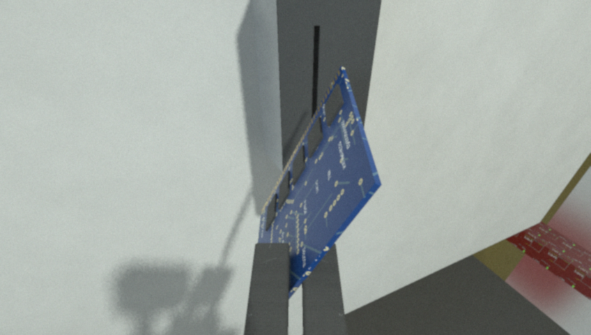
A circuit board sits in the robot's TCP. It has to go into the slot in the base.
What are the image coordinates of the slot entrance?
[314, 117]
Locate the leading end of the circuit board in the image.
[296, 150]
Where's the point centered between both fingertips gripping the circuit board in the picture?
[295, 250]
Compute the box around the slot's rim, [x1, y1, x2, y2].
[309, 29, 319, 182]
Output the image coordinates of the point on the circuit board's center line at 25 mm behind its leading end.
[296, 188]
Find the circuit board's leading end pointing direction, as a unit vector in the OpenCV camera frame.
[0.00, -0.61, 0.79]
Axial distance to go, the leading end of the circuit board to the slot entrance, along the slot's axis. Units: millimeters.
20.1 mm
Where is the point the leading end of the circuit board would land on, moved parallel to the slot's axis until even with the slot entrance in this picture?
[297, 126]
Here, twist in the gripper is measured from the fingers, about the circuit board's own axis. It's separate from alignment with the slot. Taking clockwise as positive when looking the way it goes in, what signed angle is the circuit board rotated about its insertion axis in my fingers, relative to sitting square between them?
24.5°
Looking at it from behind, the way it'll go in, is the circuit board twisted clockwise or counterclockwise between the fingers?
clockwise
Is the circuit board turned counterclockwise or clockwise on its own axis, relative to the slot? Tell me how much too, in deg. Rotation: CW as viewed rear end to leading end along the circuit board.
24.8° clockwise
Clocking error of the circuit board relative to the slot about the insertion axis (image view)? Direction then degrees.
CW 24.8 deg
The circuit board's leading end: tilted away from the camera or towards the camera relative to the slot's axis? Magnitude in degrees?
0.3° towards
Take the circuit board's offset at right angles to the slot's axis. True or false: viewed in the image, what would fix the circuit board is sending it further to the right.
True
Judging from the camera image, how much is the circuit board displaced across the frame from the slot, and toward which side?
7.9 mm toward the left
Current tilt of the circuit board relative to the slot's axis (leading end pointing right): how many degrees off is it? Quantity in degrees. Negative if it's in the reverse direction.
-1.6
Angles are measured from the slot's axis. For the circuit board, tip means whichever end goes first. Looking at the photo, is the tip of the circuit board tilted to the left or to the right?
To the left.
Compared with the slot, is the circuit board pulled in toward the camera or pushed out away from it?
Pushed out
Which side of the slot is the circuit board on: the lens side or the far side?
the far side
